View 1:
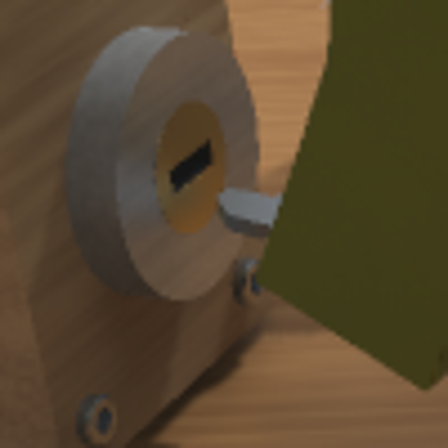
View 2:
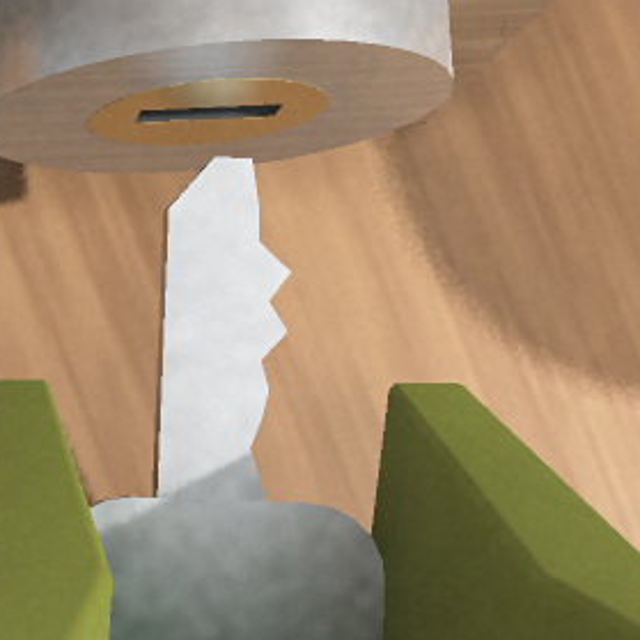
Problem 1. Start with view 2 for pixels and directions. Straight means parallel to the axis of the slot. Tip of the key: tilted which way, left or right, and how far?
6° to the right

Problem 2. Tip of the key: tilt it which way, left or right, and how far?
6° to the left

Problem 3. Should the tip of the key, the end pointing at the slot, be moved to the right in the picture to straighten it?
No

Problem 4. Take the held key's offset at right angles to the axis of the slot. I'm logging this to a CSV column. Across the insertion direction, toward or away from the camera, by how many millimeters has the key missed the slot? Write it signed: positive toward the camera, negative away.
-5

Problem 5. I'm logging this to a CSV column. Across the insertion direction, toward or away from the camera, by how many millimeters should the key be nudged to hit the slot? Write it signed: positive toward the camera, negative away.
5

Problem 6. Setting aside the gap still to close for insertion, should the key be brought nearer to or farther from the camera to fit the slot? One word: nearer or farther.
nearer

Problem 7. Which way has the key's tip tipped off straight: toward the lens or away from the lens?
Toward the lens, by 6°.

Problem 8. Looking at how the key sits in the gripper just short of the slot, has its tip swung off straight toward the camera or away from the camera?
Its tip has swung 6° toward the camera.

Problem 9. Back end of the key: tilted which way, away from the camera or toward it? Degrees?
Away from the camera, 6°

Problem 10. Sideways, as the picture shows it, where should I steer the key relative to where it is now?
Further left

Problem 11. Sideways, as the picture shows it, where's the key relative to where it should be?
Too far right

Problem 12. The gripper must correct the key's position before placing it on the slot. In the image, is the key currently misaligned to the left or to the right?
To the right
